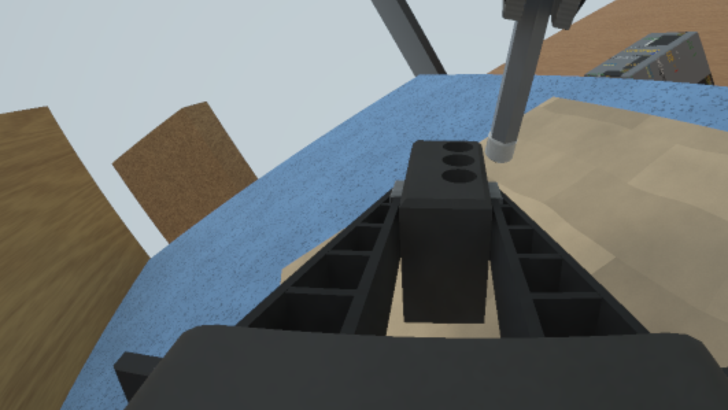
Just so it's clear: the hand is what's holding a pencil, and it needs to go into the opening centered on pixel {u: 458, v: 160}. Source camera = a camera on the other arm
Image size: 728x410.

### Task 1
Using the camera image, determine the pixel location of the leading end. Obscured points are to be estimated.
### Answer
(498, 155)

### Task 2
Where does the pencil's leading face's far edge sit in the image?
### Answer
(498, 148)

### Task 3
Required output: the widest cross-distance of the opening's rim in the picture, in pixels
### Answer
33 px

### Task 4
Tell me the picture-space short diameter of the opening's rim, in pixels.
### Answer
12 px

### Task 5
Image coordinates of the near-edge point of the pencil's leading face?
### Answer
(497, 162)

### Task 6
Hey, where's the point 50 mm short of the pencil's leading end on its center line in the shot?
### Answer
(527, 36)

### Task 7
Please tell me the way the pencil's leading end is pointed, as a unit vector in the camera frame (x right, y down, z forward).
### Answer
[-0.12, 0.69, 0.72]

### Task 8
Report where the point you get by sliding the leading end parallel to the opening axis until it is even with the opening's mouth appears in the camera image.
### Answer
(498, 161)

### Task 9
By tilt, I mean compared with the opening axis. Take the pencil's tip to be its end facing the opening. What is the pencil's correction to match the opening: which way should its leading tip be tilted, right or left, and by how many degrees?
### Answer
Right, 7.7 degrees

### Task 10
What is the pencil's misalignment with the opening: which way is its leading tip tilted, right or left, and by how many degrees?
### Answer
Left, 7.7 degrees

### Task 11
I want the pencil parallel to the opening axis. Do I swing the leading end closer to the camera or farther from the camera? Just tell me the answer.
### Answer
closer

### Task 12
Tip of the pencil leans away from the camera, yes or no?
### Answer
Yes

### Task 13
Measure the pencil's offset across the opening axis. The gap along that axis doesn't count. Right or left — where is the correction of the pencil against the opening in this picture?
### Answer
Left

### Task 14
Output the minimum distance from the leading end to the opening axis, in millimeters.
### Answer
15 mm
